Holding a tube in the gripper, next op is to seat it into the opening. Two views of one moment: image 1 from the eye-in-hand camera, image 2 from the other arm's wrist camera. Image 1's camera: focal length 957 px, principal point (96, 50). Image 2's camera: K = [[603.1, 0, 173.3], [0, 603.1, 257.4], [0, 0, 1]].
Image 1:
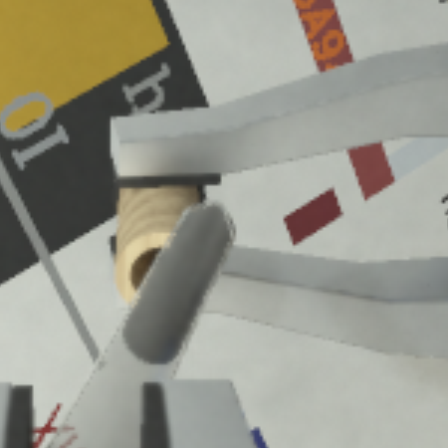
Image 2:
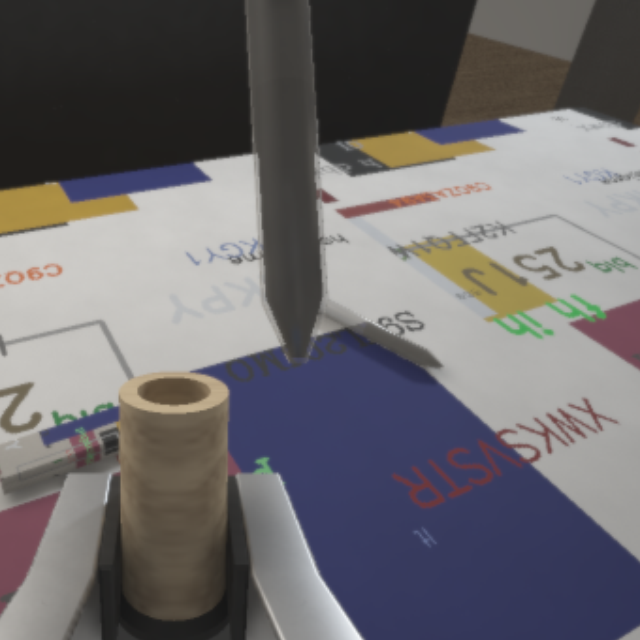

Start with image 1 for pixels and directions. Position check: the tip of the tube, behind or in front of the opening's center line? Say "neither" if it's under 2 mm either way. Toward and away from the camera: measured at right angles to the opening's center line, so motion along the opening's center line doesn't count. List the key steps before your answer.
Image 1: tip at (218, 207), opening at (161, 275)
Image 2: tip at (298, 363), opening at (173, 390)
Let g be the gap along the axis, d the offset away from image 1's camera, and s the offset to the right in image 1
s ≈ 10.5 mm
In image 1 it looks -10.5 mm out along the axis: 0.48 g + 0.87 d - 0.06 s = -10.5
In image 2 it looks 3.5 mm out along the axis: 0.93 g - 0.05 d - 0.37 s = 3.5
Solving: g = 7.1 mm, d = -15.3 mm
=> In front
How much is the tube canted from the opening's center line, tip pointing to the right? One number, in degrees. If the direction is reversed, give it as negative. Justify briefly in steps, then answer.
Tip at (218, 207)
50 mm back along its center line: (122, 395)
If it were straight, that would be at (252, 399)
The difference has a component of 129.9 px to the left
At about 8.91 px/mm, that's 129.9 / 8.91 = 14.6 mm
Its tail end leans asin(14.6 / 50) = 17° that way, so its tip points to the right
=> 17
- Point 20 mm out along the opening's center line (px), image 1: (164, 340)
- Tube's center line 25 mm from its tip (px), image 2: (287, 179)
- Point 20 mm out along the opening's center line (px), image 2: (173, 257)
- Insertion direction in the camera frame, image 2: [0.00, 0.99, 0.16]
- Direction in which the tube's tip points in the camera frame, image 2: [0.03, 0.99, -0.13]
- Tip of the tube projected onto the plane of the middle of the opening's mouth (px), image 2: (296, 414)
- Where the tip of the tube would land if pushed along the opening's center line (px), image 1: (215, 188)
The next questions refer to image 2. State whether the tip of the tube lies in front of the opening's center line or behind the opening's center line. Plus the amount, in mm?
6.8 mm in front
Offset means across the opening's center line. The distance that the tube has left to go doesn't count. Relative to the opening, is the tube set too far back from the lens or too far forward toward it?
Too far forward toward the lens, 6.8 mm.
